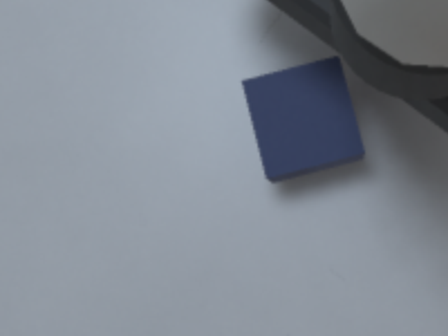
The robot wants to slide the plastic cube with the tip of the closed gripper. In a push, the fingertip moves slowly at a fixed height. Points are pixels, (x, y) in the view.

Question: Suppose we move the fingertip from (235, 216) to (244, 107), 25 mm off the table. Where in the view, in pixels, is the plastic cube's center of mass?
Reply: (304, 121)

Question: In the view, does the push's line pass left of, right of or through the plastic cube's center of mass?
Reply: Left of it

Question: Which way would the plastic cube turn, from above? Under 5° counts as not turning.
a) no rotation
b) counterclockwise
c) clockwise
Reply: c
